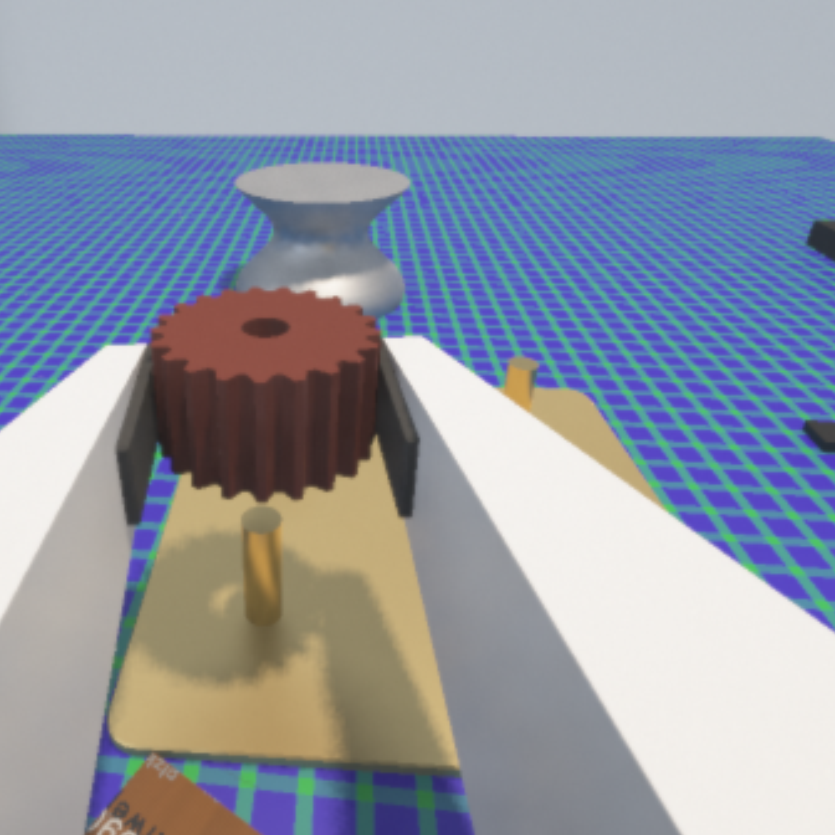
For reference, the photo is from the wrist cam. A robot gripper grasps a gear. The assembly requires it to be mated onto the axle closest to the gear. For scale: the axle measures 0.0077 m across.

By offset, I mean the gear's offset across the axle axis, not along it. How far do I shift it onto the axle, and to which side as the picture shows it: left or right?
1.3 mm to the left
